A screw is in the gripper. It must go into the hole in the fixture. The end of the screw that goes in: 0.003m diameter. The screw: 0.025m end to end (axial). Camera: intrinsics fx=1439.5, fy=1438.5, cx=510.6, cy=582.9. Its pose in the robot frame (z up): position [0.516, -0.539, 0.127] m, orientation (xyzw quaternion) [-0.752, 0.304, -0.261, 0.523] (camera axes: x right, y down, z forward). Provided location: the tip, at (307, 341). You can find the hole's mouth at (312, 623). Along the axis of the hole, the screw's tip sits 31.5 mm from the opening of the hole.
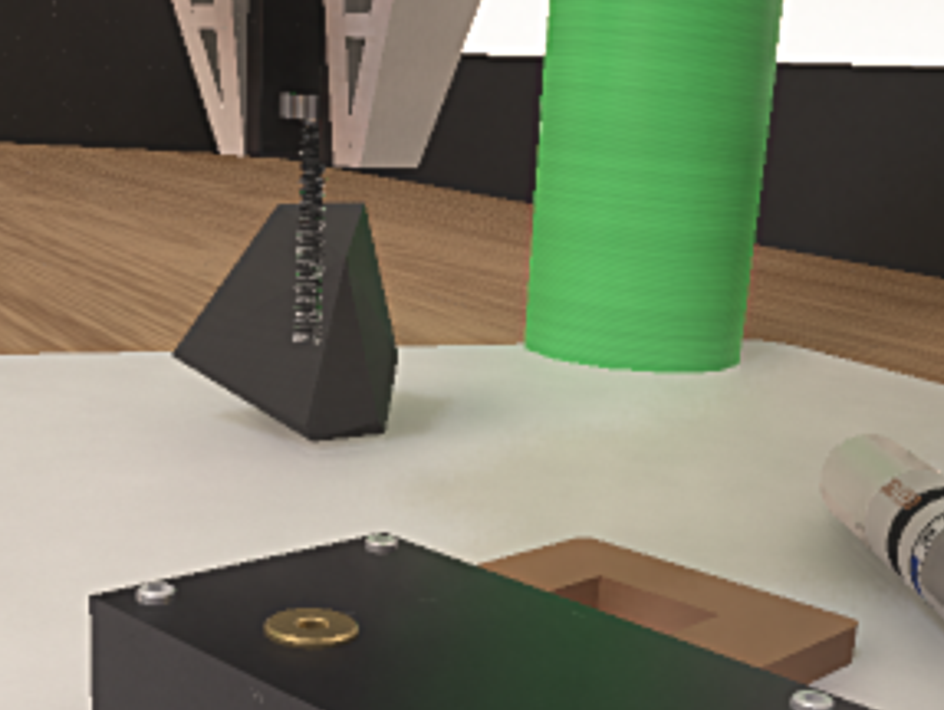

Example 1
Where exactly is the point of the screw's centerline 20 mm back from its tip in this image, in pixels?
(313, 146)
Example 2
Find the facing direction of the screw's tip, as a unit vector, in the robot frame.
[0.00, 0.00, -1.00]
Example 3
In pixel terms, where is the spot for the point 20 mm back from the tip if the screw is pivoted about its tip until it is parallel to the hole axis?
(313, 146)
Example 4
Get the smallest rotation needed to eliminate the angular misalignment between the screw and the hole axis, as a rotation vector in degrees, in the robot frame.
[0, 0, 0]
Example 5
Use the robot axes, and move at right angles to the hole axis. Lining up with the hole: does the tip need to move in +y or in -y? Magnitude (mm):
-y, 1.9 mm
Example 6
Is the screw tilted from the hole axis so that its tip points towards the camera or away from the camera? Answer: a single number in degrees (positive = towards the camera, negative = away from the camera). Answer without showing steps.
0
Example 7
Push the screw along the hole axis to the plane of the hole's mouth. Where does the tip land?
(299, 618)
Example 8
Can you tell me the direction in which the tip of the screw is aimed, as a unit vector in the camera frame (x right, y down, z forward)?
[-0.07, 0.95, 0.32]
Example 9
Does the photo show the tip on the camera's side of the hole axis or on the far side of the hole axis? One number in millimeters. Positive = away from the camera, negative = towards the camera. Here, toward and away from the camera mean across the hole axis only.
1.3
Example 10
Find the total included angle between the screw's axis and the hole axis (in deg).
0 degrees
